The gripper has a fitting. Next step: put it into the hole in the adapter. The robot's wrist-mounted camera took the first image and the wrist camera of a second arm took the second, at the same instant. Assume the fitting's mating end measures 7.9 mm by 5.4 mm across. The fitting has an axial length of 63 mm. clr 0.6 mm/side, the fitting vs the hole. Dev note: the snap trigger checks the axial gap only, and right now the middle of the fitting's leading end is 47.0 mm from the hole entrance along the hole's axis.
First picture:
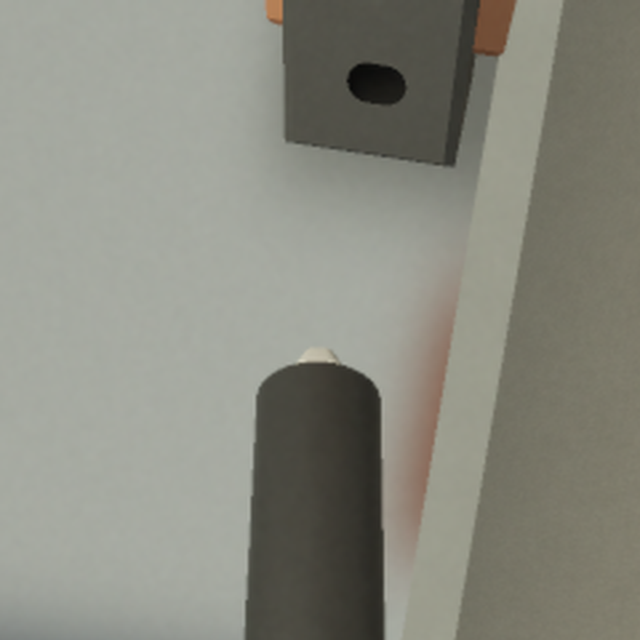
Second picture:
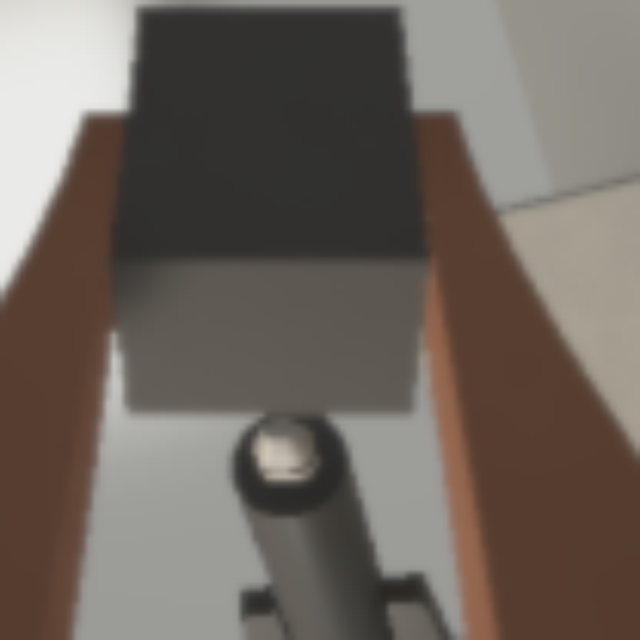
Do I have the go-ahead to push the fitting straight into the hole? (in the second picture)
Not yet. Swing the fitting's back end 10 deg left, pivoting on its tip. Move the fitting 8.3 mm towards the camera. Then push it straight in.
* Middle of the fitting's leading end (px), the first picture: [319, 355]
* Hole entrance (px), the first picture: [376, 84]
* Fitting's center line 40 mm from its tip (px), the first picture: [315, 609]
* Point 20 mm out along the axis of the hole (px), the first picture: [353, 172]
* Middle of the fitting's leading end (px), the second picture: [278, 429]
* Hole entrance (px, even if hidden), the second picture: [276, 265]
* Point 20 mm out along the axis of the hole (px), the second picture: [275, 370]
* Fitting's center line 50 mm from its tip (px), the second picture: [335, 602]
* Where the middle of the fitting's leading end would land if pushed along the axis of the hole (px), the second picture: [280, 202]
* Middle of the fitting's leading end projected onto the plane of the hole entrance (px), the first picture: [376, 133]
